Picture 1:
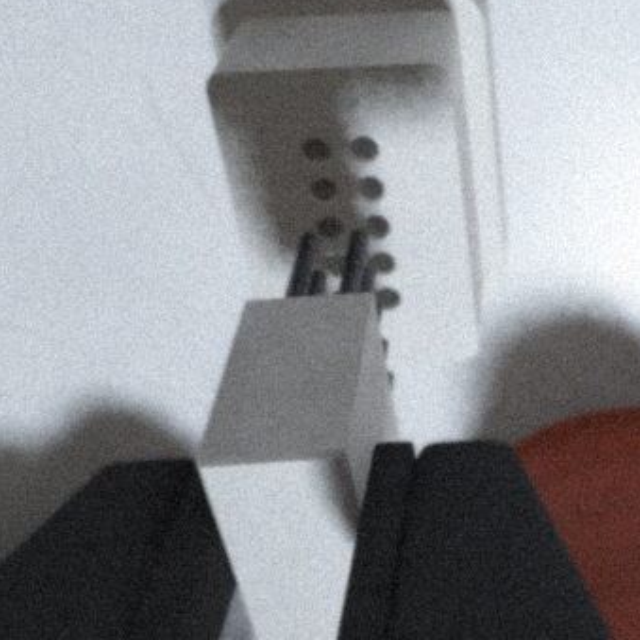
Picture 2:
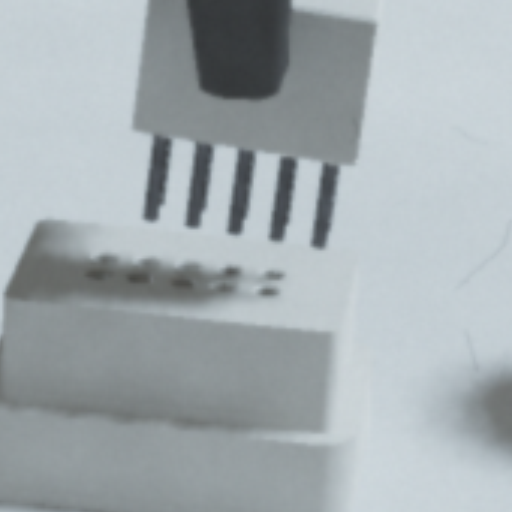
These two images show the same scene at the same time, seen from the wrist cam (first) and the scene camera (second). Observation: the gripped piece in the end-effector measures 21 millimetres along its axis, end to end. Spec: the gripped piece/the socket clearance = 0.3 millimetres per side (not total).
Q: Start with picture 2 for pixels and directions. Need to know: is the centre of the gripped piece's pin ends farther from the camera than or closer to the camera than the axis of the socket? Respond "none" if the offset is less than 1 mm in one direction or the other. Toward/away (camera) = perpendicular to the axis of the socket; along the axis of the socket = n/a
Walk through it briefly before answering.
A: Picture 2: leading end at (237,224), socket at (185,273)
Picture 1: leading end at (349,311), socket at (352,228)
Let g be the gap along the axis, d the offset away from picture 2's camera, and s the offset to the right in picture 2
s ≈ 4.0 mm
In picture 2 it looks 4.3 mm out along the axis: 0.92 g + 0.4 d = 4.3
In picture 1 it looks 1.3 mm across the axis (right is positive): 0.9 d + 0.43 s = 1.3
Solving: g = 4.9 mm, d = -0.5 mm
So: none
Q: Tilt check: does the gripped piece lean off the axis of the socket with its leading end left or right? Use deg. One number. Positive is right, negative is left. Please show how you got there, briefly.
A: Leading end at (237,224)
10 mm back along its center line: (252,112)
If it were straight, that would be at (244,112)
The difference has a component of 7.8 px right
At about 12.26 px/mm, that's 7.8 / 12.26 = 0.6 mm
Its tail end leans asin(0.6 / 10) = 3° that way, so its leading end points left
So: -3
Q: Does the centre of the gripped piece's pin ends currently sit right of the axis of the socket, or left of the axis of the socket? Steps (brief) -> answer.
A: Leading end at (237,224), socket at (185,273)
Gap along the axis ≈ 4.9 mm
Pushed straight in, it lands at (233,278)
Its miss has a component of 48.5 px right
Scale that way ≈ 12.08 px/mm
Offset = 48.5 / 12.08 = 4.0 mm
So: right
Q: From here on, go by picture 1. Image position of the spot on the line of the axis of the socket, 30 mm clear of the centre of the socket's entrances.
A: (267,560)
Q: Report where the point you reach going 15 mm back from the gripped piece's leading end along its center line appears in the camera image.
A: (316,477)
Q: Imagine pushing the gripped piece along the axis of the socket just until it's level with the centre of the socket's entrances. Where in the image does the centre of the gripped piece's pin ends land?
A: (359,270)
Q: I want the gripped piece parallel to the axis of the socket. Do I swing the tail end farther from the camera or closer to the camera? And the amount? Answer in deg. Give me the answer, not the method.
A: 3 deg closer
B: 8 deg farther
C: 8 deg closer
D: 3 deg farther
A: A
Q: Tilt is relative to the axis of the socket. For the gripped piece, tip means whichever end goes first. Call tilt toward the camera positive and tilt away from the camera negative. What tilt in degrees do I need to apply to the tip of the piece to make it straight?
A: -3°
